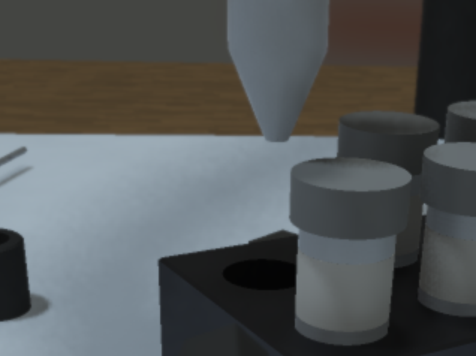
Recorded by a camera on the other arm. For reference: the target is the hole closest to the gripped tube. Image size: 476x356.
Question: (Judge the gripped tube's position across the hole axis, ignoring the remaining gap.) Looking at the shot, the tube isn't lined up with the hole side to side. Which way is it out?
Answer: Right
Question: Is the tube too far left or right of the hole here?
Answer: right
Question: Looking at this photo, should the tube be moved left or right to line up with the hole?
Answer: It should be moved left.
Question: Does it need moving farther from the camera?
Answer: Yes.
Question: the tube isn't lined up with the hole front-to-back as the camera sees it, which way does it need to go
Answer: back, away from the camera
